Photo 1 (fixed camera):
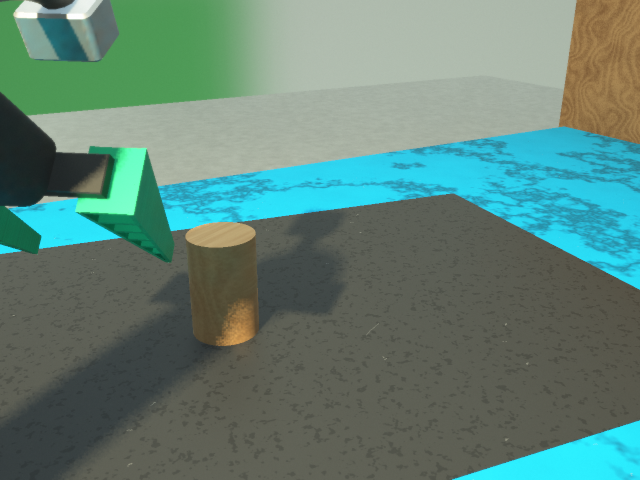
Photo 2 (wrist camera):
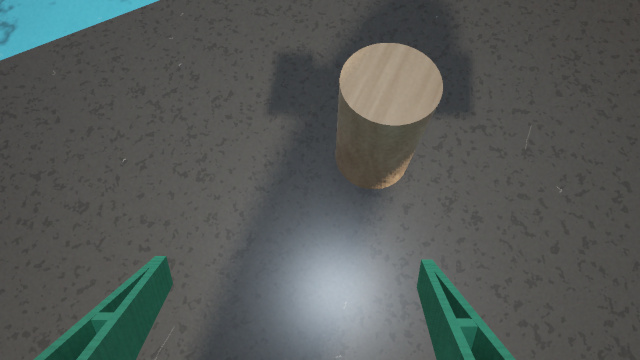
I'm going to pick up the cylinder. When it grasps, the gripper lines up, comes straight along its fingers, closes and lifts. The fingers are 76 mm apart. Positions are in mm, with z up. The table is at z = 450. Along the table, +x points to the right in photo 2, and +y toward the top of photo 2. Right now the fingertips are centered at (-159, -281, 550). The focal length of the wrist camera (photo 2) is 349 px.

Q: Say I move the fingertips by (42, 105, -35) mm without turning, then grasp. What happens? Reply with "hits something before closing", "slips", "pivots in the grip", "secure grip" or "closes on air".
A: secure grip

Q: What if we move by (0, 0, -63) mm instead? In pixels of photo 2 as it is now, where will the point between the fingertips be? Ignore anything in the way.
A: (304, 293)

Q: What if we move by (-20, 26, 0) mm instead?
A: (237, 193)

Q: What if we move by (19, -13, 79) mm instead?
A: (444, 274)

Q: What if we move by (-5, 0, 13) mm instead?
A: (269, 263)

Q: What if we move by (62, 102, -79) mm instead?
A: (407, 126)

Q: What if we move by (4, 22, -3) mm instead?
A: (306, 206)

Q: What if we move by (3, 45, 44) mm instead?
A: (296, 52)
